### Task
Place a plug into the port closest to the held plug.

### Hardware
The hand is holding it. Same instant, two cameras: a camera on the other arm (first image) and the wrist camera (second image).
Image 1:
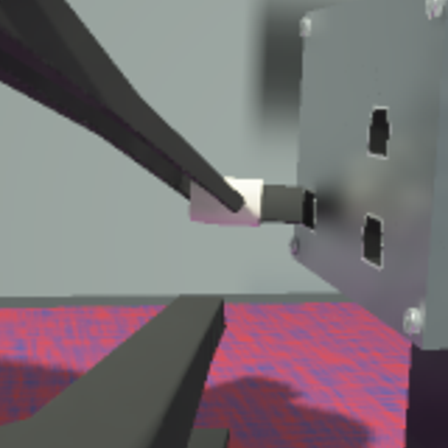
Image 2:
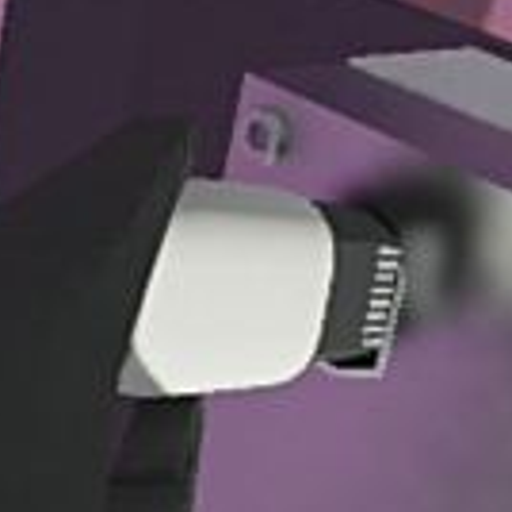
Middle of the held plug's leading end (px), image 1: (302, 205)
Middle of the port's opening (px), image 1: (309, 209)
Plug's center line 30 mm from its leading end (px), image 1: (214, 201)
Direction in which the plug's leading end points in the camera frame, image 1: [0.99, 0.04, 0.15]
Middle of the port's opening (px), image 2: (343, 297)
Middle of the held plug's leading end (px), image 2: (346, 283)
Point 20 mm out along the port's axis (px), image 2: (213, 340)
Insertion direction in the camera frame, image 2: [0.57, -0.07, 0.82]
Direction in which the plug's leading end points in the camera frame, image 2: [0.51, 0.13, 0.85]
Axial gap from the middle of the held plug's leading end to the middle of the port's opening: 2 mm
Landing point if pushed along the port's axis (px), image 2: (356, 280)
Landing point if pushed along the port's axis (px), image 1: (307, 205)

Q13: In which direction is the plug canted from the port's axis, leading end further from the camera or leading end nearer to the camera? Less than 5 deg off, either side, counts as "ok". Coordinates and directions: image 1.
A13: Nearer

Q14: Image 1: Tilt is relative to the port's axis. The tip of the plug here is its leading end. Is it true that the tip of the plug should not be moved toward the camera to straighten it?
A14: Yes

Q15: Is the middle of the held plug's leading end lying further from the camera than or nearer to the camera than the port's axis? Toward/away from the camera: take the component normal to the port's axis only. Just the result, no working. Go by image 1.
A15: Further

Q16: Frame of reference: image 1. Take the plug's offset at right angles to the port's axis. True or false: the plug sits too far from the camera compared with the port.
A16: True

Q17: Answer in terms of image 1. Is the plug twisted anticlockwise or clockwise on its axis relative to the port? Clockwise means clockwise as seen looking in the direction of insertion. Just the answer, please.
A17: Anticlockwise
